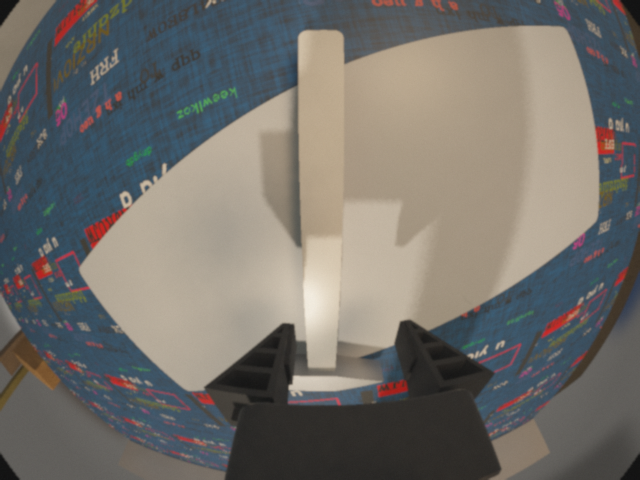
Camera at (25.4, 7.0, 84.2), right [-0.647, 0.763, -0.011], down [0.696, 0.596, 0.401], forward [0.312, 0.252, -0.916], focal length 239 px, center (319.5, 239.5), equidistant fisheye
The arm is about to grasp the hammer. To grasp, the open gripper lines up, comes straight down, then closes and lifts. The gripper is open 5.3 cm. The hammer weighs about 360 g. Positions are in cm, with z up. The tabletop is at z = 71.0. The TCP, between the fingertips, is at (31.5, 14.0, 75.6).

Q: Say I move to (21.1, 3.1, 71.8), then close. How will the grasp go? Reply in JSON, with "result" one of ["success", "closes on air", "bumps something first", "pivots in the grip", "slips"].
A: {"result": "pivots in the grip"}

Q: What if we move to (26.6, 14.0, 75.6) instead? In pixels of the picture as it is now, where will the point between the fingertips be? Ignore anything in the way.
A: (421, 273)

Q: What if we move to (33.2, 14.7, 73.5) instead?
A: (334, 331)

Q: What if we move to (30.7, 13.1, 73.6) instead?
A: (342, 295)

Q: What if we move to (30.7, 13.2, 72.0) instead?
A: (341, 280)

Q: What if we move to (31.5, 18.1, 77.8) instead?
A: (403, 391)

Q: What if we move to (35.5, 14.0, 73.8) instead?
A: (302, 347)

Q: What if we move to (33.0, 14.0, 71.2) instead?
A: (327, 300)
